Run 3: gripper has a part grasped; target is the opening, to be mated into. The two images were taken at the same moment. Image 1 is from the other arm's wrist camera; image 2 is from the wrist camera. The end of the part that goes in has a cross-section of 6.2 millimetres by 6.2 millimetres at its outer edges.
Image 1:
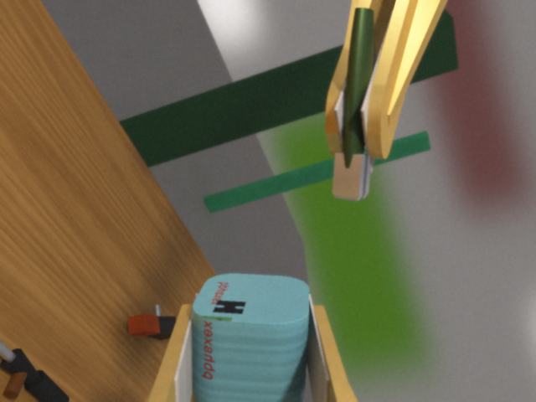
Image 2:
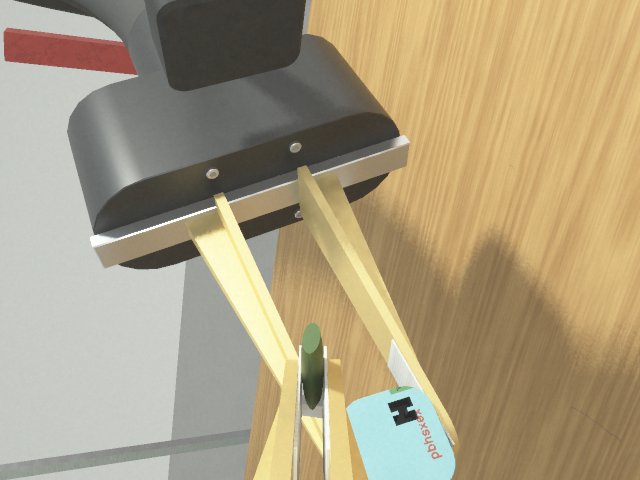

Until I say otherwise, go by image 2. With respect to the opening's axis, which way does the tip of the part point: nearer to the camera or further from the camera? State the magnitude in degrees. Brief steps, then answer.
If it were straight, the part would be seen about 19° from end-on
It's seen about 18° from end-on
Its tail end leans 19 - 18 = 1° nearer to the camera, so its tip points further from the camera
=> 1 degree further

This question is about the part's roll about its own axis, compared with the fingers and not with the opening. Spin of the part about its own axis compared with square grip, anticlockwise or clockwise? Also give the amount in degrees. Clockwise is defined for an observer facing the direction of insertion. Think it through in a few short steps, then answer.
Across its tip, its midline runs from [304, 404] to [324, 407]
Square in the fingers, that would run from [304, 406] to [324, 406]
So it's rolled about 8° clockwise
=> 8 degrees clockwise

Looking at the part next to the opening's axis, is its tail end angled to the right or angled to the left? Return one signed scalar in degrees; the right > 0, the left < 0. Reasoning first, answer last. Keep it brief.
Tip at [314, 406]
30 mm back along its center line: [312, 358]
If it were straight, that would be at [314, 357]
The difference has a component of 1.6 px to the left
At about 4.87 px/mm, that's 1.6 / 4.87 = 0.3 mm
Its tail end leans asin(0.3 / 30) = 1° that way, so its tip points to the right
=> -1

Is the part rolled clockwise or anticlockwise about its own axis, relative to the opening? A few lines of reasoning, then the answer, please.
Across its tip, its midline runs from [304, 404] to [324, 407]
Matched to the opening, that would run from [304, 409] to [324, 403]
So it's rolled about 26° clockwise
=> Clockwise

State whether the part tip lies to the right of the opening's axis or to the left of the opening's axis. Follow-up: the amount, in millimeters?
23.3 mm left

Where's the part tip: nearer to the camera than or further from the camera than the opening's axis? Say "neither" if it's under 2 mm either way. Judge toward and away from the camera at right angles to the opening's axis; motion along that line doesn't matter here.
Nearer

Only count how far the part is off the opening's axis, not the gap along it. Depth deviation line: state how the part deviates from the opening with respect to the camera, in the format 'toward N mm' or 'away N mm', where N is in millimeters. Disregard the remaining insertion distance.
toward 13.7 mm

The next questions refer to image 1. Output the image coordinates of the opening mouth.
[229, 306]

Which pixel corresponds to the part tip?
[350, 197]

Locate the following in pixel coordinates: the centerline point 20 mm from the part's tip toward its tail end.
[357, 107]

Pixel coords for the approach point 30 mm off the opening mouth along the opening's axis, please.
[231, 184]

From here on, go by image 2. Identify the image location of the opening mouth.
[402, 411]

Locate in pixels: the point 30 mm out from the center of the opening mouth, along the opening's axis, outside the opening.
[417, 372]

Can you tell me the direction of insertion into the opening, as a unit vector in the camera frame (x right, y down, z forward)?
[-0.01, 0.56, 0.83]

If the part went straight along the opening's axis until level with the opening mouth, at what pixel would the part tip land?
[314, 438]

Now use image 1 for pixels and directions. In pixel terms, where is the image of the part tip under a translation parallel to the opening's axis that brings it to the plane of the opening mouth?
[343, 314]
